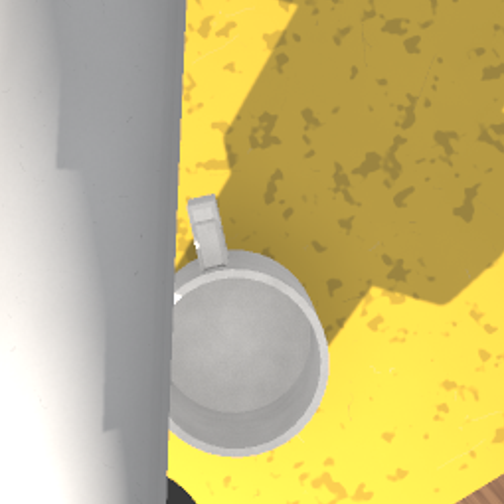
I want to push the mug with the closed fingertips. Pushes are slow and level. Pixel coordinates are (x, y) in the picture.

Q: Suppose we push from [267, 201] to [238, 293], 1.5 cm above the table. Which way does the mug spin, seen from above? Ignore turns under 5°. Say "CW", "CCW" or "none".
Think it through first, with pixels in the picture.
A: In the picture, it goes mostly down.
The center of mass is at [231, 332]. Projected to the push's height, it's at [231, 326].
The push's line passes through the center of mass.
Pushing down, through the center of mass, slides it with almost no turn.
Answer: none
